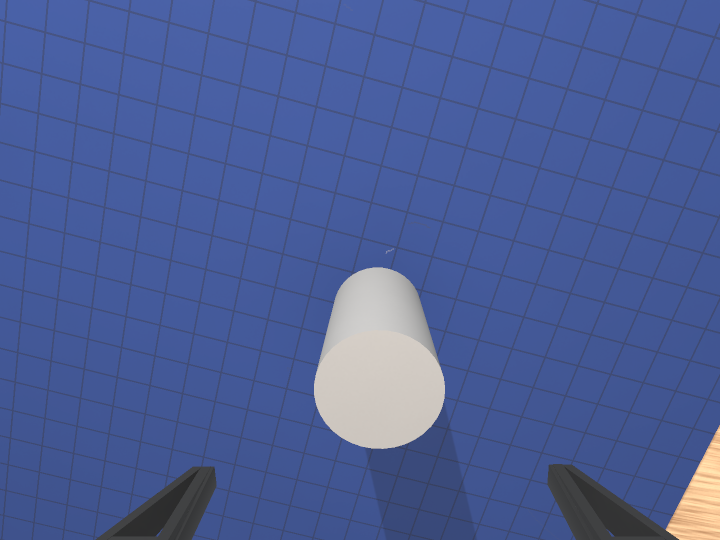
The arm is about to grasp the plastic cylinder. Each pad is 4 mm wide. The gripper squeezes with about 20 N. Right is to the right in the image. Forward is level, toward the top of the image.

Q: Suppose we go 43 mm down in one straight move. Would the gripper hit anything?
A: No.
